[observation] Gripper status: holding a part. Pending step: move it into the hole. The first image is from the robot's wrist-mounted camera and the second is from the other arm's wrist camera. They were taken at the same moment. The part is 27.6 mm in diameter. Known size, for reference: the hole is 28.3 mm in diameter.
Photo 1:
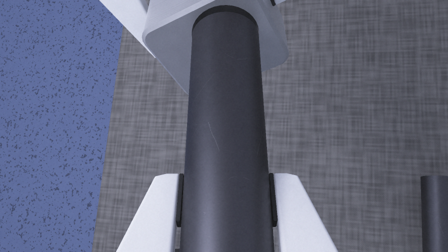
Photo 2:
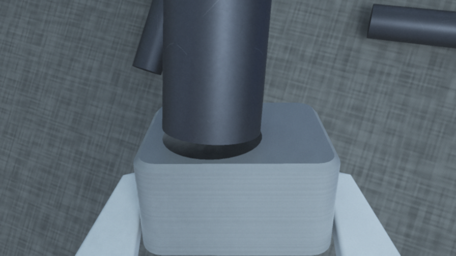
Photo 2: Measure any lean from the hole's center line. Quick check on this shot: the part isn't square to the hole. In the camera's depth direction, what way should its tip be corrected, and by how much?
Away from the camera, 7°
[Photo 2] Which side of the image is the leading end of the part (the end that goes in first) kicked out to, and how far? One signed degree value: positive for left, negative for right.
4°
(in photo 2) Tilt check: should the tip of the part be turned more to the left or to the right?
right
